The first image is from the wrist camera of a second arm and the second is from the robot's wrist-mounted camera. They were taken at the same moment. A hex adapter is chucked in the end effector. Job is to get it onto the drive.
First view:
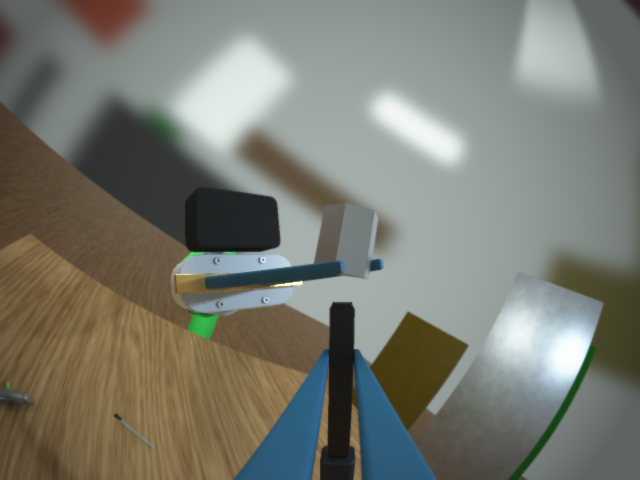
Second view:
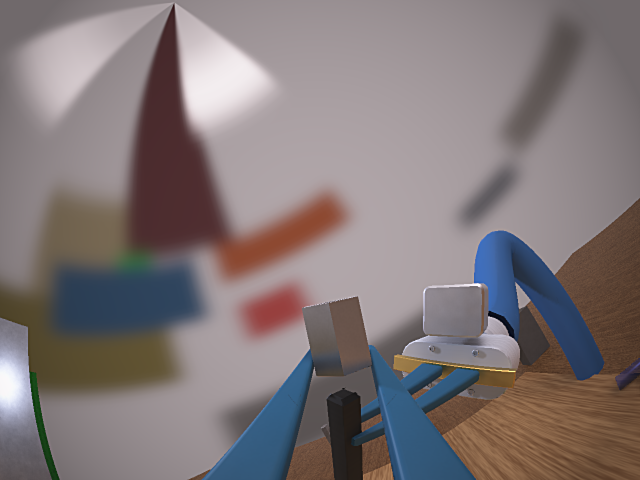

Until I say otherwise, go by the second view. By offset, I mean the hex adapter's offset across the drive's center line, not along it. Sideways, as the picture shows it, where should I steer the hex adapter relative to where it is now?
Further left
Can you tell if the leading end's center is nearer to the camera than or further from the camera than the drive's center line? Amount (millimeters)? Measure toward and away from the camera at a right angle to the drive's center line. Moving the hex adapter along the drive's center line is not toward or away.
0.7 mm further
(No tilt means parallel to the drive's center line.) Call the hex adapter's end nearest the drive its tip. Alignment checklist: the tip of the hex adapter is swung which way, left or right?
right
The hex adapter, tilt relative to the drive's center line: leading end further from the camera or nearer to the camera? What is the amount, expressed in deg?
8° nearer
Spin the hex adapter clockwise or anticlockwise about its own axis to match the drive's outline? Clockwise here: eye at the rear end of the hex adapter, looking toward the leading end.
Clockwise
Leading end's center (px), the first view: (341, 274)
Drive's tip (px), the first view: (342, 302)
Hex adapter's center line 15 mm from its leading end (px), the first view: (348, 236)
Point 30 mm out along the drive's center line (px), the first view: (341, 226)
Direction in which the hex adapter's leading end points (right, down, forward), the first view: [-0.18, 0.98, -0.12]
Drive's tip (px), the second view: (343, 393)
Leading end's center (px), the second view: (344, 367)
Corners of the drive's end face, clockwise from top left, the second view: (328, 394), (343, 386), (357, 392), (342, 400)
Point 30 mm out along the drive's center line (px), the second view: (337, 318)
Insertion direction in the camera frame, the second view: [0.09, 0.99, -0.08]
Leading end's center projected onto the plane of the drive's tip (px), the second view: (346, 392)
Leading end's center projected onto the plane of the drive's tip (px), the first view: (341, 303)
